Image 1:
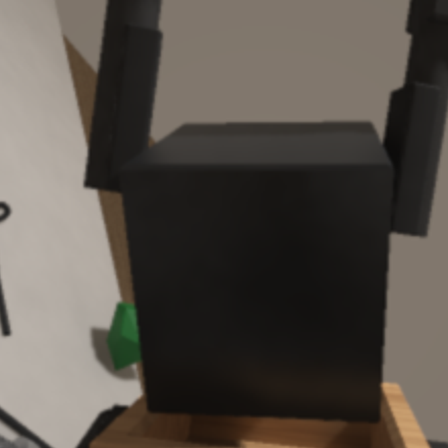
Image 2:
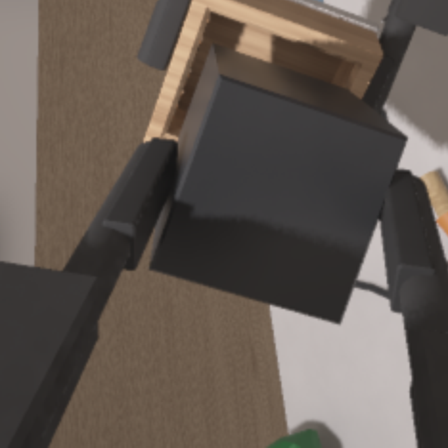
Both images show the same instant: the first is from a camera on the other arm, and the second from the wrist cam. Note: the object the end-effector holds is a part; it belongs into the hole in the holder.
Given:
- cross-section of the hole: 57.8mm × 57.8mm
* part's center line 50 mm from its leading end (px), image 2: (276, 188)
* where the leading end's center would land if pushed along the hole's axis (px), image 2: (258, 116)
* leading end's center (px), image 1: (272, 357)
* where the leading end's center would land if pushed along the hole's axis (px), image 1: (268, 399)
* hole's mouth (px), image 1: (277, 406)
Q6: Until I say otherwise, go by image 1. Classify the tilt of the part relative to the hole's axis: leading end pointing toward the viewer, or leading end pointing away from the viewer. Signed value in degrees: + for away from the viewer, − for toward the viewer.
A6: 19
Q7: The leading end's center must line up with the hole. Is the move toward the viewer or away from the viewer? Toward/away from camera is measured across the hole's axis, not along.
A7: toward
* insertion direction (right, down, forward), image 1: [-0.08, 1.00, 0.04]
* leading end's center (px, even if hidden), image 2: (256, 133)
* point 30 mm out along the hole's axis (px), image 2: (250, 148)
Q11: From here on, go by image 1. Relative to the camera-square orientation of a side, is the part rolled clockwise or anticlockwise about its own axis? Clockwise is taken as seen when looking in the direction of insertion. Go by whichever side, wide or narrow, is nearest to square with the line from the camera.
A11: clockwise
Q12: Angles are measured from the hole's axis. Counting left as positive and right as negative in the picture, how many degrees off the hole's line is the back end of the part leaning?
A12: 5°
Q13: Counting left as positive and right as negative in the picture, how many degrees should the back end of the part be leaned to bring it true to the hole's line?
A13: -5°
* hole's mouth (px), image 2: (256, 102)
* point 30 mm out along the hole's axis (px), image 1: (287, 294)
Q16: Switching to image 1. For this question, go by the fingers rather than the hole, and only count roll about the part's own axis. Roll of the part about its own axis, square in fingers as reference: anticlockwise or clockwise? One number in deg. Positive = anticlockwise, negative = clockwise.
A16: -15
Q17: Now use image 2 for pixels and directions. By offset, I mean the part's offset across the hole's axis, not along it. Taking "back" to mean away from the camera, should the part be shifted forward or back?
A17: forward
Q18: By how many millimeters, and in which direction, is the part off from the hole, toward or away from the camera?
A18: 6.2 mm away from the camera
